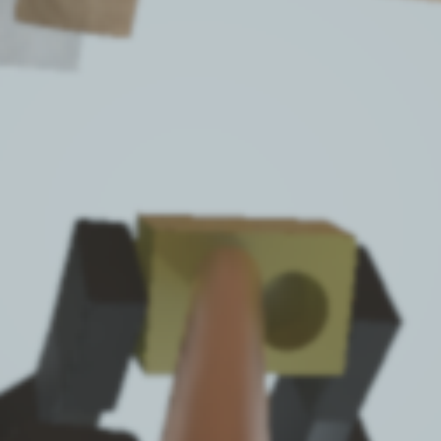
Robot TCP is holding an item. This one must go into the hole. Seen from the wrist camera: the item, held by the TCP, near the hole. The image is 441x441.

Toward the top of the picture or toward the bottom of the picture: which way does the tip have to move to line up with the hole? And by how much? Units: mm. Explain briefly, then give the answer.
Tip at (228, 278), hole at (290, 311)
Gap along the axis ≈ 1.9 mm
Pushed straight in, it lands at (225, 276)
Its miss has a component of 39.5 px toward the top of the picture
Scale that way ≈ 5.45 px/mm
Offset = 39.5 / 5.45 = 7.2 mm
Final answer: 7.2 mm down
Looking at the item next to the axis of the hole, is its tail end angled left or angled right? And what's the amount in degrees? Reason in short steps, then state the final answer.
Tip at (228, 278)
50 mm back along its center line: (220, 367)
If it were straight, that would be at (332, 367)
The difference has a component of 106.6 px left
At about 7.27 px/mm, that's 106.6 / 7.27 = 14.7 mm
Its tail end leans asin(14.7 / 50) = 17° that way, so its tip points right
Final answer: 17° left
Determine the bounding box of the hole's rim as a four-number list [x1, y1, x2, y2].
[250, 271, 329, 351]
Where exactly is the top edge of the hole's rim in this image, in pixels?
(291, 271)
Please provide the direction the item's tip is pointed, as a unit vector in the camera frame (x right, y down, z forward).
[0.05, -0.19, 0.98]
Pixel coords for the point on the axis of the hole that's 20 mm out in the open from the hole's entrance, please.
(330, 343)
